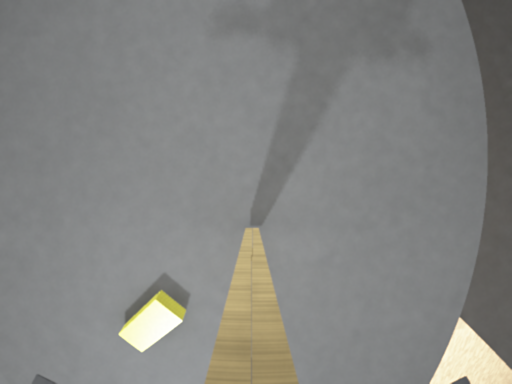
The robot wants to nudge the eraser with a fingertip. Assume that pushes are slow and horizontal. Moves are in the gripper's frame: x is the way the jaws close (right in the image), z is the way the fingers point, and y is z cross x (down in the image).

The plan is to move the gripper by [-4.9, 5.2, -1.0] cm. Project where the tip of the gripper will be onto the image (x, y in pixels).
[171, 310]

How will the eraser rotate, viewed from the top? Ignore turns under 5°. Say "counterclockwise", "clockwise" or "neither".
neither

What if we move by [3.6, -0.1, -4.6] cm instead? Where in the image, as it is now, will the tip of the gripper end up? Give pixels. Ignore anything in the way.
[351, 294]
